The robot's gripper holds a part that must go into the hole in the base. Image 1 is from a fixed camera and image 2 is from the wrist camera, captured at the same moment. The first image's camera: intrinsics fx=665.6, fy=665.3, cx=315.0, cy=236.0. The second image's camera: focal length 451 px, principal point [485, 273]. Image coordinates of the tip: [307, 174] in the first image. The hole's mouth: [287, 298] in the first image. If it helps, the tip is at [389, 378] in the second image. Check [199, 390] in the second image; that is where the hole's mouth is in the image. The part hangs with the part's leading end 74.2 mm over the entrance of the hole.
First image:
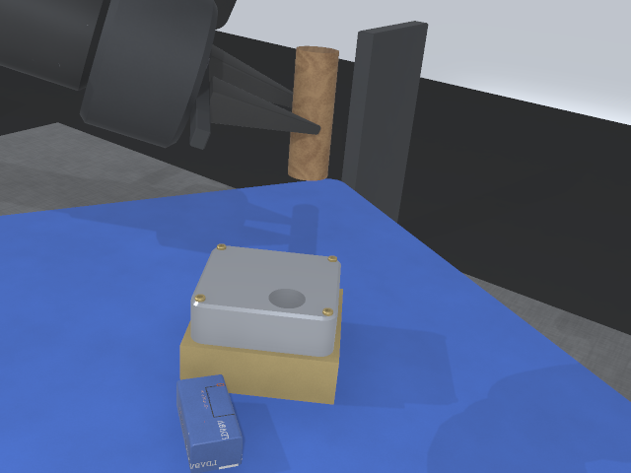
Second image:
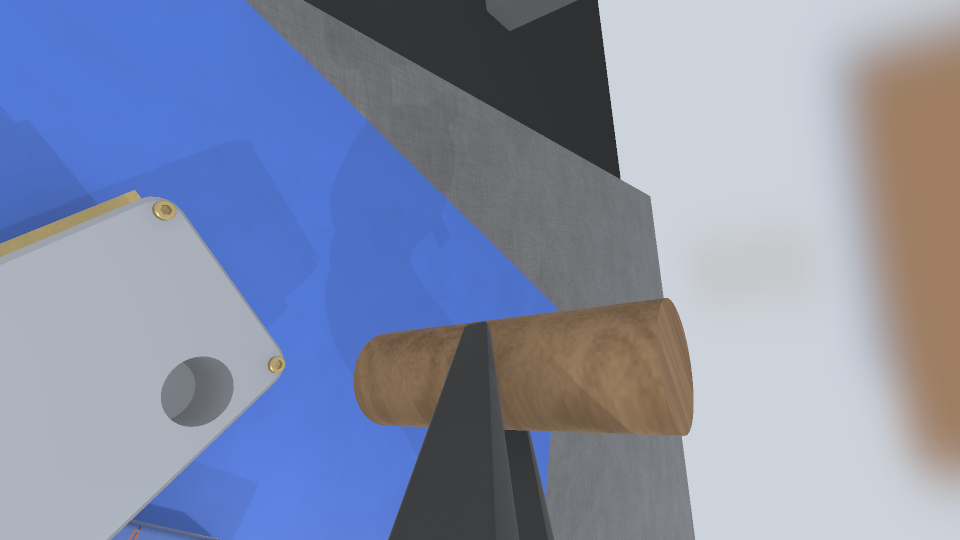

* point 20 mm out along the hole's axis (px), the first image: [289, 266]
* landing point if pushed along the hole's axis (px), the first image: [296, 299]
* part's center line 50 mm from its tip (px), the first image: [315, 73]

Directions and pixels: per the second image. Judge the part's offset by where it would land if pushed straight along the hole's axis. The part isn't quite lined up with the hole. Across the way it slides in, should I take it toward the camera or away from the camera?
toward

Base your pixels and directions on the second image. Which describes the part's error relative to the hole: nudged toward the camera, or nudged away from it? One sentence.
It's nudged away from the camera.
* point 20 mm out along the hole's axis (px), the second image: [236, 392]
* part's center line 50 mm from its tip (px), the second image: [605, 367]

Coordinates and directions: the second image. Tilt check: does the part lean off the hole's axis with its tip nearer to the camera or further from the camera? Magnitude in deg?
further, 2°

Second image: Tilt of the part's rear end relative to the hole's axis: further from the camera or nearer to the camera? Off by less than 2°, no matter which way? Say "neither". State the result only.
nearer

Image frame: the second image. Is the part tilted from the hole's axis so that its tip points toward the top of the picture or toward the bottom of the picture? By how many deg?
down, 2°

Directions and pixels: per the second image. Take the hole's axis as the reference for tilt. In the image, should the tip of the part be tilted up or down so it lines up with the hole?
up
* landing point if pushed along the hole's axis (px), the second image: [214, 377]

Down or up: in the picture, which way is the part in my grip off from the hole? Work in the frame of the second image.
up

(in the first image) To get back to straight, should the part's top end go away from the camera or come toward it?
Toward

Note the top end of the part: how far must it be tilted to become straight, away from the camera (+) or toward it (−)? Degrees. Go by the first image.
-3°
